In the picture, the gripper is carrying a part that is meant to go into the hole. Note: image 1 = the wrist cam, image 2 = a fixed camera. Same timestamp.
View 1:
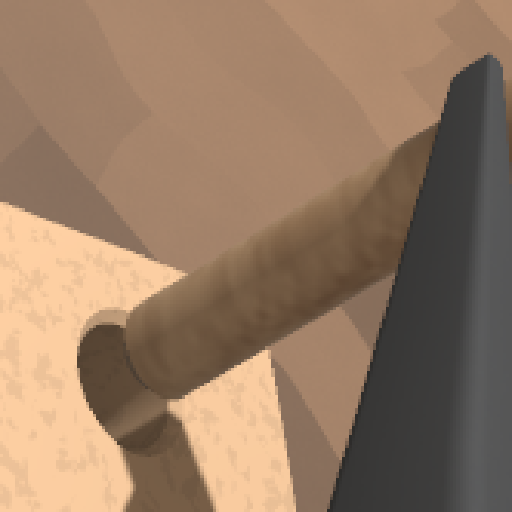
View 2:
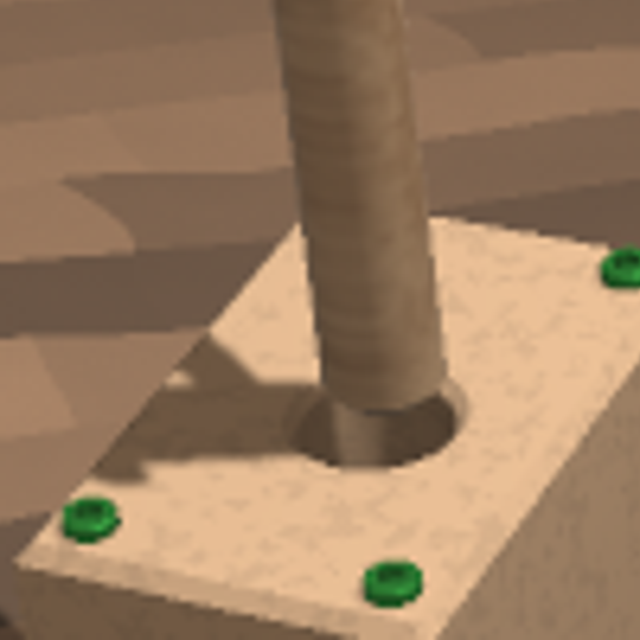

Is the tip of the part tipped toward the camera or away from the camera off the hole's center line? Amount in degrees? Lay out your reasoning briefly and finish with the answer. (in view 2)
If it were straight, the part would be seen about 56° from end-on
It's seen about 56° from end-on
Its rear end leans 56 - 56 = 0°
Answer: 0 degrees

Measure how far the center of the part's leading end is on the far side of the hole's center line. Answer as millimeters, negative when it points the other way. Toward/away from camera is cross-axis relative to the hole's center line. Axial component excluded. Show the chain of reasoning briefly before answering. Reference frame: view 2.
View 2: tip at [386, 392], hole at [376, 415]
View 1: tip at [147, 358], hole at [132, 379]
Let g be the gap along the axis, d the offset away from view 2's camera, and s the offset to the right in view 2
s ≈ 1.2 mm
In view 2 it looks 2.0 mm out along the axis: 0.83 g + 0.56 d = 2.0
In view 1 it looks 2.5 mm out along the axis: 0.81 g - 0.58 d + 0.02 s = 2.5
Solving: g = 2.7 mm, d = -0.5 mm
Answer: -0.5

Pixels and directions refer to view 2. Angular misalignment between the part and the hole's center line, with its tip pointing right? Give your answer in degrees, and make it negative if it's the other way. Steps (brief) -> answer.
Tip at [386, 392]
30 mm back along its center line: [351, 117]
If it were straight, that would be at [351, 117]
The difference has a component of 0.0 px right
At about 10.91 px/mm, that's 0.0 / 10.91 = 0.0 mm
Its rear end leans asin(0.0 / 30) = 0° that way
Answer: 0
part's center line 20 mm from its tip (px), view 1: [281, 278]
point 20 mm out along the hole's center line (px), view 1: [265, 300]
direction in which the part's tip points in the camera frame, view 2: [0.13, 0.92, 0.38]
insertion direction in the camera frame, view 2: [0.13, 0.92, 0.38]
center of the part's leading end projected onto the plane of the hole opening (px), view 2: [389, 416]
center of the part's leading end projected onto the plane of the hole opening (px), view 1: [129, 368]

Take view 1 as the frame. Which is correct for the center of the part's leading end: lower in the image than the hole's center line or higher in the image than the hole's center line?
higher

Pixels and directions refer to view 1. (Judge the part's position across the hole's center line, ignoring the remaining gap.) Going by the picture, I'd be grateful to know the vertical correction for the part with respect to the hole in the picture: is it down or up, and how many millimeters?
Down, 1.2 mm
